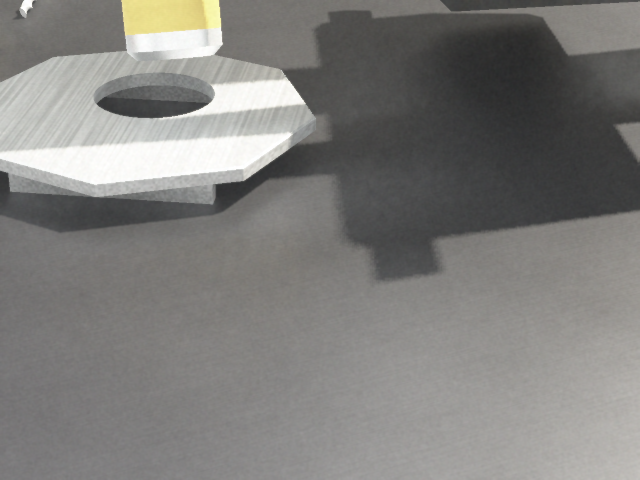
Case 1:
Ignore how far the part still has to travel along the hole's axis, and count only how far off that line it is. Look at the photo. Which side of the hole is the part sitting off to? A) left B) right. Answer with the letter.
B
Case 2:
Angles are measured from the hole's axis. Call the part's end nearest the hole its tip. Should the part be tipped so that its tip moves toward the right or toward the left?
Its tip should move toward the left.
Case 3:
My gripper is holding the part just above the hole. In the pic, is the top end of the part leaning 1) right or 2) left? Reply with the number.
2
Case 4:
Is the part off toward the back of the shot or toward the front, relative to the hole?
Toward the front
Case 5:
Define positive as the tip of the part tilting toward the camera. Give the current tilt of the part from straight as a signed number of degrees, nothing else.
19
